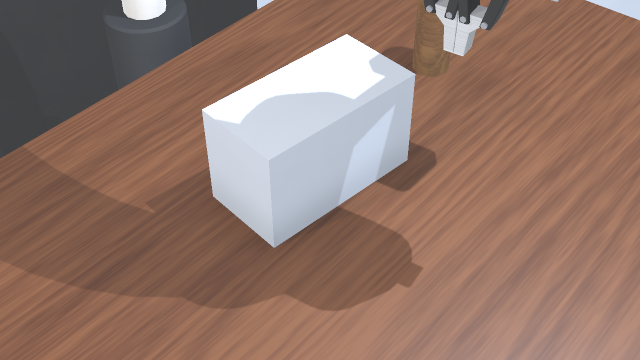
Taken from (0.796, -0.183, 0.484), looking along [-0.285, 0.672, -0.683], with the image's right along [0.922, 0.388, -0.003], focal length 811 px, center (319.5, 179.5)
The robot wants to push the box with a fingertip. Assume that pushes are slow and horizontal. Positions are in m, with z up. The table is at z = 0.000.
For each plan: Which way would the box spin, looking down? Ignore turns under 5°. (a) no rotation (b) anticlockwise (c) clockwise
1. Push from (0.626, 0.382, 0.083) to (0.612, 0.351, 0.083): a
